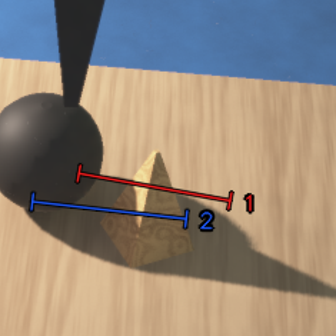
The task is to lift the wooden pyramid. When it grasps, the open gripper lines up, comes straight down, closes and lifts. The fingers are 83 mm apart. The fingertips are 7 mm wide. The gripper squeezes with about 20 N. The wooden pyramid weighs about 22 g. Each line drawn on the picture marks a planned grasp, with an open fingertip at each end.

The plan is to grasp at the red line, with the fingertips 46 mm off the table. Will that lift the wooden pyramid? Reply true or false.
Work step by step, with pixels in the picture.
Open fingertips: [78, 173] and [230, 200]
Way in: clear.
The fingers overlap it by 6 mm from their tips.
They meet a corner or a slope.
That's too steep for friction to hold.
Answer: false
